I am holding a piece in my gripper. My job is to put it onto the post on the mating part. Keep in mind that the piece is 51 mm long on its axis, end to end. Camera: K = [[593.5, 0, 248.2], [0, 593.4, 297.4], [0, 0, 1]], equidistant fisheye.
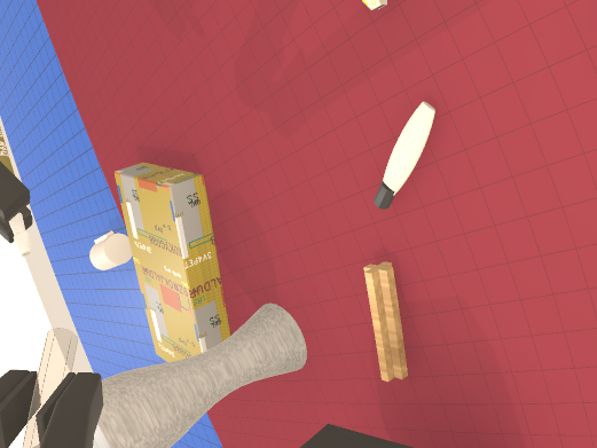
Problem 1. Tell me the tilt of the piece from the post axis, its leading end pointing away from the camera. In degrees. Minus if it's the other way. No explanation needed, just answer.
22

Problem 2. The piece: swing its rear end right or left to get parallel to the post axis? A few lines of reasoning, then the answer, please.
Leading end at (62, 336)
10 mm back along its center line: (56, 364)
If it were straight, that would be at (74, 366)
The difference has a component of 15.5 px left
At about 3.3 px/mm, that's 15.5 / 3.3 = 4.7 mm
Its rear end leans asin(4.7 / 10) = 28° that way, so its leading end points right
=> right

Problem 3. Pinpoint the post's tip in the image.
(26, 253)

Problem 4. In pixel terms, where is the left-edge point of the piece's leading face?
(47, 335)

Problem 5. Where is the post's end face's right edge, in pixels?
(32, 251)

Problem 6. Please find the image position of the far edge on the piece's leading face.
(63, 344)

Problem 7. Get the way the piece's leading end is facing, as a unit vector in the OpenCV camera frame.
[0.01, -0.79, 0.61]

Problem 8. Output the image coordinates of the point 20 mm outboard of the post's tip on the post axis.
(46, 310)

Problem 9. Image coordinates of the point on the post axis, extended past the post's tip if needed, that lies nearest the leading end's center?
(56, 339)

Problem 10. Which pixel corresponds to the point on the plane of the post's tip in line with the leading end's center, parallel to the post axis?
(32, 251)

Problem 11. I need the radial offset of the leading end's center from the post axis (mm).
2.2 mm
